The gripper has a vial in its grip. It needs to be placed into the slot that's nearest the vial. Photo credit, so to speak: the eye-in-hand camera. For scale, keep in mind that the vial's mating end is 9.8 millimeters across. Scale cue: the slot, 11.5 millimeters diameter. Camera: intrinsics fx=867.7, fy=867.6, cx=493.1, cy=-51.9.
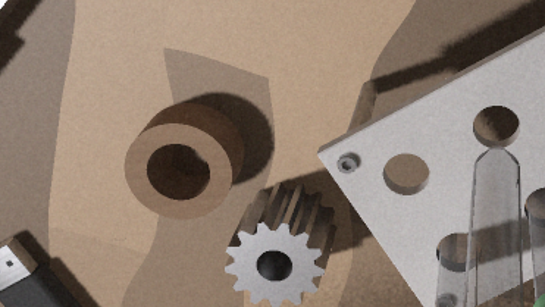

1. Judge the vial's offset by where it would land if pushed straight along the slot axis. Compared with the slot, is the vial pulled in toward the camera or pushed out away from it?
Pulled in

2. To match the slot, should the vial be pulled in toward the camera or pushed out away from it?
Pushed out

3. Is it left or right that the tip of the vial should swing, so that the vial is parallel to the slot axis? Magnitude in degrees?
left, 1°

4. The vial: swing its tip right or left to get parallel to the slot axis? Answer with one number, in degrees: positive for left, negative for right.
1
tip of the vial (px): [497, 149]
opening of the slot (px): [496, 127]
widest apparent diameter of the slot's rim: 48 px
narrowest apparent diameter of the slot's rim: 43 px
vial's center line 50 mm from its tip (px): [493, 300]
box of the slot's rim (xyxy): [472, 105, 520, 148]
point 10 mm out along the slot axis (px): [497, 147]
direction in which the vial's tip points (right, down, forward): [0.02, -0.27, 0.96]
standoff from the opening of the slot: 19 mm
